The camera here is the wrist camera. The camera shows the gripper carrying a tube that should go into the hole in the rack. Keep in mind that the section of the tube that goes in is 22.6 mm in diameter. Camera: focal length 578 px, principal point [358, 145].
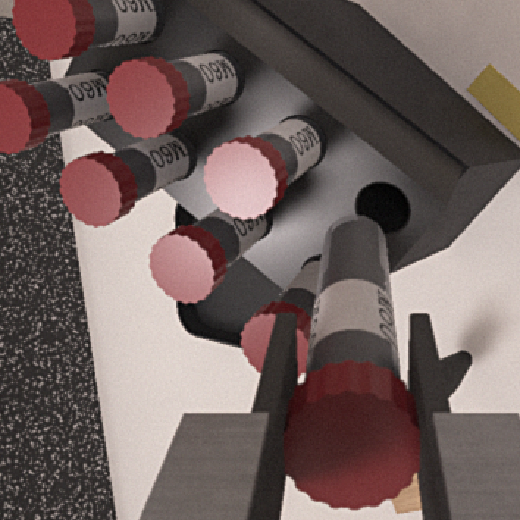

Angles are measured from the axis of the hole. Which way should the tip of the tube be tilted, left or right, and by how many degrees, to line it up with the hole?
Right, 17 degrees

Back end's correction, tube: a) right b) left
b

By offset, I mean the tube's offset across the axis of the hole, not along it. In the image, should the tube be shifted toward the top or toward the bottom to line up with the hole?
Toward the bottom
